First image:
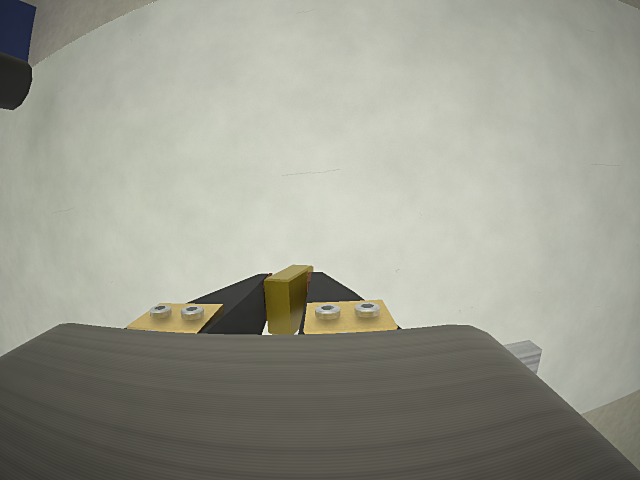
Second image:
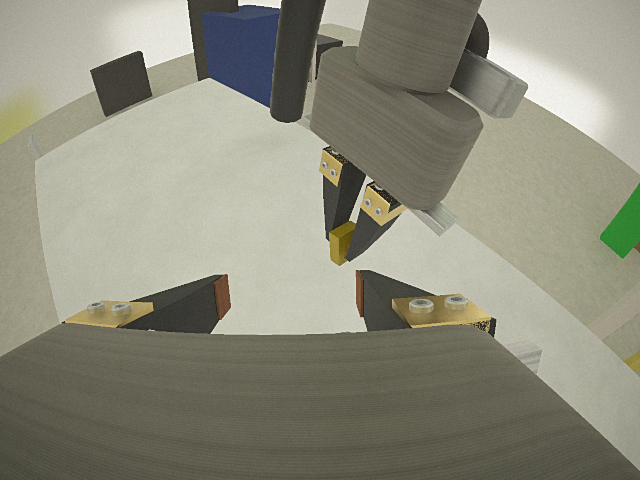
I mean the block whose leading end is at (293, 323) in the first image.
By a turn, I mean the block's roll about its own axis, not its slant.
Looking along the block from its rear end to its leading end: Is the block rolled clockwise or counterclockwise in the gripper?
Clockwise

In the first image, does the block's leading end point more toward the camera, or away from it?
Away

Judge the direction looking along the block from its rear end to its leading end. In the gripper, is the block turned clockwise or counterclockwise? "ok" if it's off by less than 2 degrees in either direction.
Clockwise
